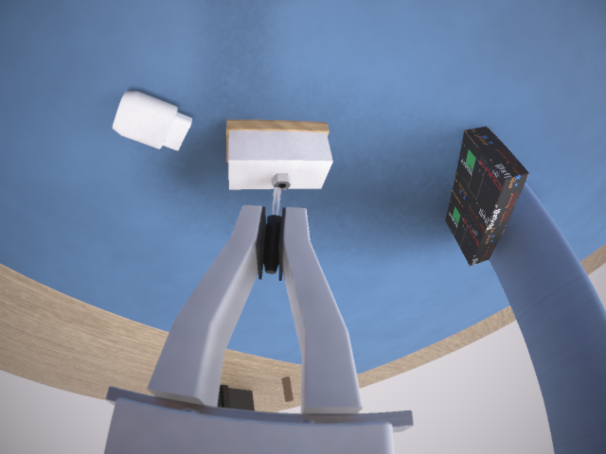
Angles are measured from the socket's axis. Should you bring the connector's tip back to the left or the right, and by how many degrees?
The left, 9°
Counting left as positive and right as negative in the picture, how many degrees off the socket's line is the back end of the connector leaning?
9°
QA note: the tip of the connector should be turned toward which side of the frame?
Left
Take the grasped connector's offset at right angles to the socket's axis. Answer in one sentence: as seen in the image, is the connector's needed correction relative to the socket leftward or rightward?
Its needed correction is rightward.
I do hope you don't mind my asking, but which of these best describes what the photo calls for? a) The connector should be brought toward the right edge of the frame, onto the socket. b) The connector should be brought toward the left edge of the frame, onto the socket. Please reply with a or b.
a
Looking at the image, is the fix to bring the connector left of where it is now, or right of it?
The fix is to bring it right.
